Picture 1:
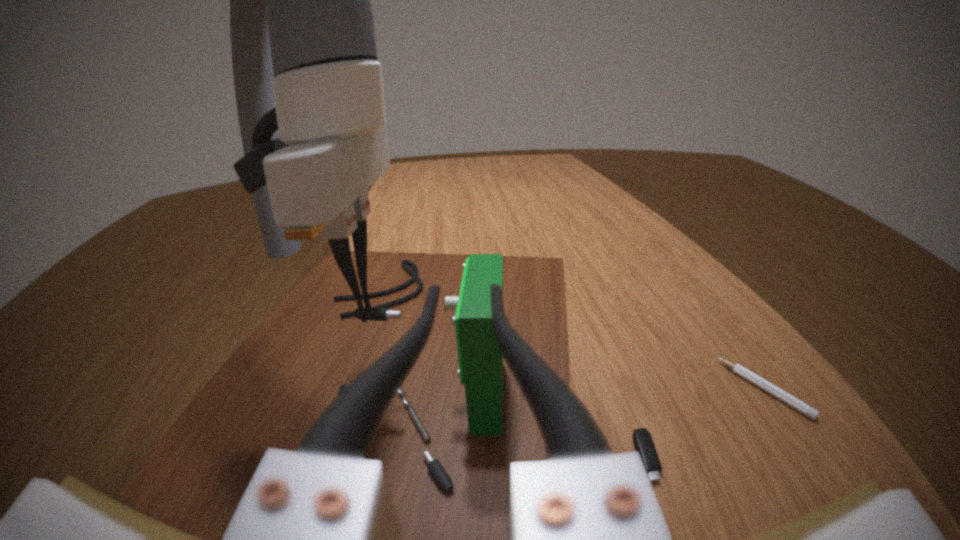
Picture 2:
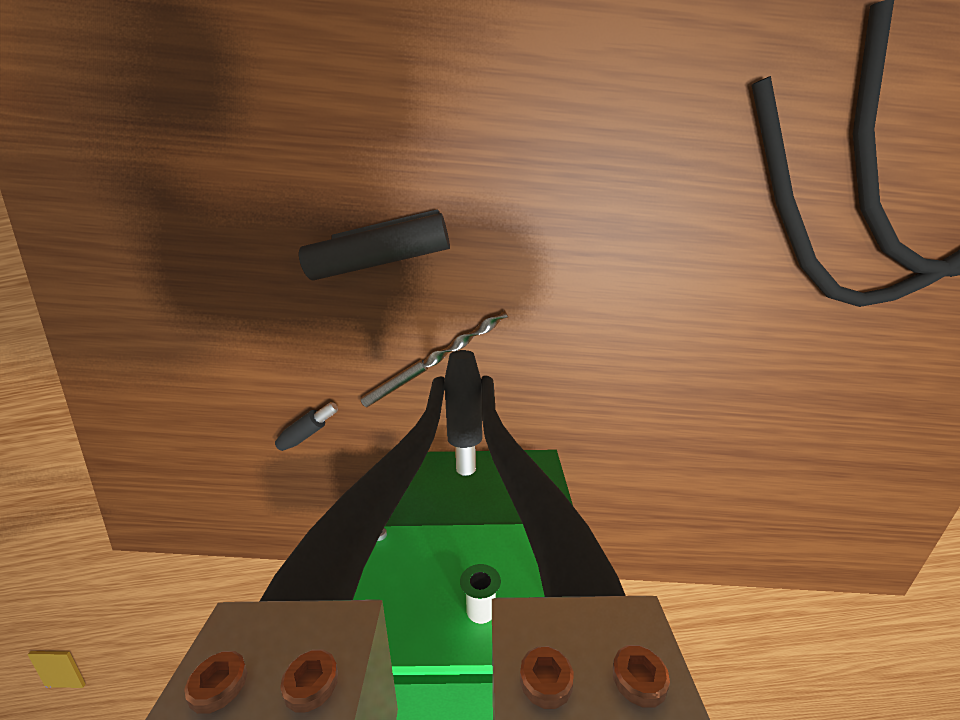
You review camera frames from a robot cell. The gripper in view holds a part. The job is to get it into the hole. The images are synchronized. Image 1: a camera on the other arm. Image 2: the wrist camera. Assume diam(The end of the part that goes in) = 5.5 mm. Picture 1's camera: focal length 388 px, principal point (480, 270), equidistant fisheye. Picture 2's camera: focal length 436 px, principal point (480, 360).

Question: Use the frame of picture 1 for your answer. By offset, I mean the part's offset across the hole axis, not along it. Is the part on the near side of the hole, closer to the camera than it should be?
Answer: No

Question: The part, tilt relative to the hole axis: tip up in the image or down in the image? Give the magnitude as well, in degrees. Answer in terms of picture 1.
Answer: 0.0°

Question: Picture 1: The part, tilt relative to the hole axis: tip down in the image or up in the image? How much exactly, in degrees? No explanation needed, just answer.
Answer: 0.0°

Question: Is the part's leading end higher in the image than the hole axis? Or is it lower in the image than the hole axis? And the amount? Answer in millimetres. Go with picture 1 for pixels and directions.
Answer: 8.6 mm lower
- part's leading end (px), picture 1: (401, 314)
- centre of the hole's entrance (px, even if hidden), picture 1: (445, 303)
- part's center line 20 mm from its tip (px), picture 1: (374, 314)
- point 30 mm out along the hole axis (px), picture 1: (404, 302)
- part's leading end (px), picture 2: (466, 471)
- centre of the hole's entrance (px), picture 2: (480, 580)
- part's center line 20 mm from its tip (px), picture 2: (463, 408)
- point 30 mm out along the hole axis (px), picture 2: (478, 498)
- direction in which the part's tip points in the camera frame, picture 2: [0.02, 0.93, 0.38]
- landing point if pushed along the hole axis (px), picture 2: (469, 558)
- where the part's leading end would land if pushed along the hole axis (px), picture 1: (446, 315)
